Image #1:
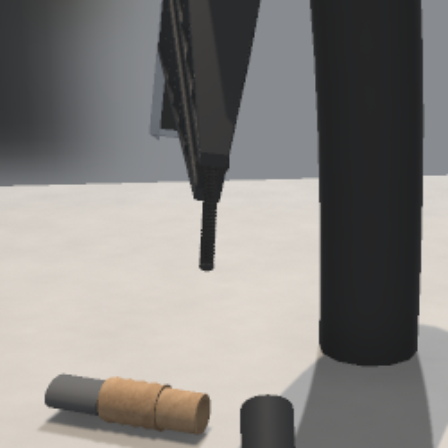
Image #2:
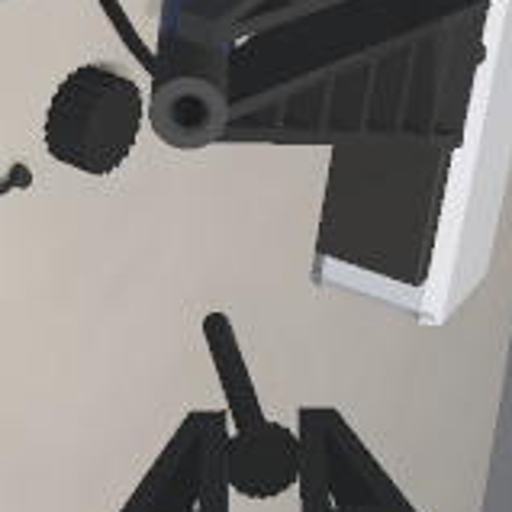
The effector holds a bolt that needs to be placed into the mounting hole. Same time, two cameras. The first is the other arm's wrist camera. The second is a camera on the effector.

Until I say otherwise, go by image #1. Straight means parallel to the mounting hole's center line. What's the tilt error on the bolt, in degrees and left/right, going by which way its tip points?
2° left
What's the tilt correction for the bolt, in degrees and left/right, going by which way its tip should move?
2° right
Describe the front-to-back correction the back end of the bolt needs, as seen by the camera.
Leaning away from the camera
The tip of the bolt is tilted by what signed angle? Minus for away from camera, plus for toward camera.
-10°
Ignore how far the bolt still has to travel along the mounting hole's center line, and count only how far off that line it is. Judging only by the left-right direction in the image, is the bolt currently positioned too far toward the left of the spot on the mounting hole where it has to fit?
Yes
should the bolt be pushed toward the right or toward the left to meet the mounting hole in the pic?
toward the right
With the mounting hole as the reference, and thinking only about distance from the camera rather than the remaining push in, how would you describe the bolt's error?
Closer to the camera than the target
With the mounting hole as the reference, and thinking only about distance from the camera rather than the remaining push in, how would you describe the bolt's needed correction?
Further from the camera
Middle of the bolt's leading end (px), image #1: (206, 268)
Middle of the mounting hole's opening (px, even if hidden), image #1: (267, 408)
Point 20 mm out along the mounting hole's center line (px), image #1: (264, 318)
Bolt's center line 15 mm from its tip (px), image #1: (209, 203)
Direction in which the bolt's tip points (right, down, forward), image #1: [-0.01, 0.86, -0.51]
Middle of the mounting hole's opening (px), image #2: (187, 113)
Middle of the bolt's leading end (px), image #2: (215, 323)
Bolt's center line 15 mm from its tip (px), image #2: (242, 399)
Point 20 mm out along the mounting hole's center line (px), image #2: (182, 187)
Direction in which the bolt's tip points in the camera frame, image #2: [-0.21, -0.37, 0.90]
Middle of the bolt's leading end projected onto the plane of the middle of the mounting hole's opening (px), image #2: (218, 201)
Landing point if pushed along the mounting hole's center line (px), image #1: (202, 394)
